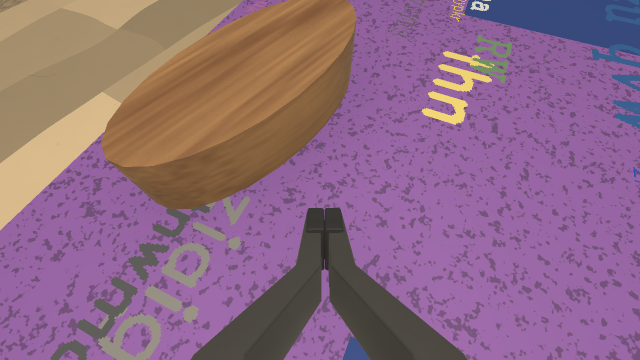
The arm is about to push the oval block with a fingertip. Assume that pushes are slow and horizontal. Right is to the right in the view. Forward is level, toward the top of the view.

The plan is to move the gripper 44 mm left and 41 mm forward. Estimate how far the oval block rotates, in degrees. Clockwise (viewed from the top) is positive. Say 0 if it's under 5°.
20

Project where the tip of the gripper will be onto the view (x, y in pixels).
(226, 141)

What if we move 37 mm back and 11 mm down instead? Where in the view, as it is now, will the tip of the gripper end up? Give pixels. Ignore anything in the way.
(324, 339)
